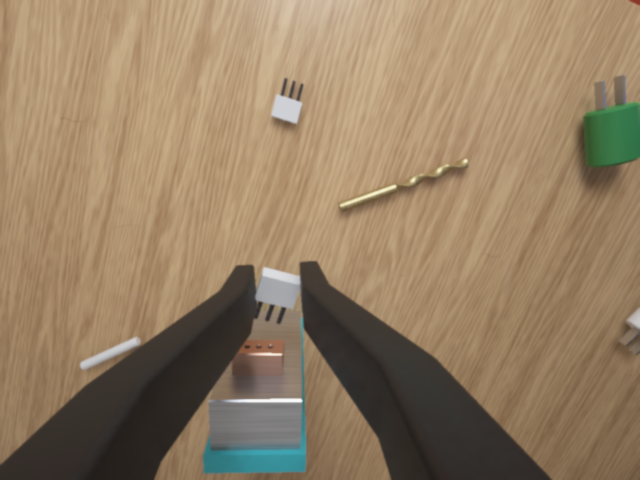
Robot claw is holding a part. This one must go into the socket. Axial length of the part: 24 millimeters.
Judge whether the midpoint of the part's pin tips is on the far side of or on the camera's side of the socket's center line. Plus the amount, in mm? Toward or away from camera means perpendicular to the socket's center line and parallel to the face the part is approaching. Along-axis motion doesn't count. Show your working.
Tip at [267, 320], socket at [258, 346]
Gap along the axis ≈ 13.3 mm
Pushed straight in, it lands at [266, 347]
Its miss has a component of 1.3 px towards the camera
Scale that way ≈ 1.22 px/mm
Offset = 1.3 / 1.22 = 1.1 mm
So: 1.1 mm to the camera's side
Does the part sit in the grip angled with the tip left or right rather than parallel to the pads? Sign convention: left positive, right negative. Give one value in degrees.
20
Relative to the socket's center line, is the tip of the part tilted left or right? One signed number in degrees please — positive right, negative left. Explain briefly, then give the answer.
Tip at [267, 320]
20 mm back along its center line: [280, 283]
If it were straight, that would be at [267, 276]
The difference has a component of 12.3 px right
At about 2.44 px/mm, that's 12.3 / 2.44 = 5.0 mm
Its rear end leans asin(5.0 / 20) = 14° that way, so its tip points left
So: -14
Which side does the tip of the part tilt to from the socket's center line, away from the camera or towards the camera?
Away
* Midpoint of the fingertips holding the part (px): [278, 283]
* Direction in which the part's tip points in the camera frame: [-0.33, 0.85, 0.42]
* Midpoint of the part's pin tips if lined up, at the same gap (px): [258, 319]
